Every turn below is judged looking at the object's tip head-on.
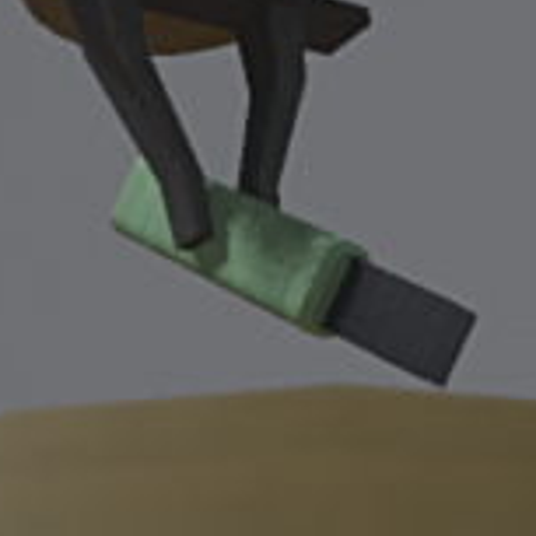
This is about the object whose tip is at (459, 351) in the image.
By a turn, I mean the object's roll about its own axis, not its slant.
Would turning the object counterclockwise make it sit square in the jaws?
Yes
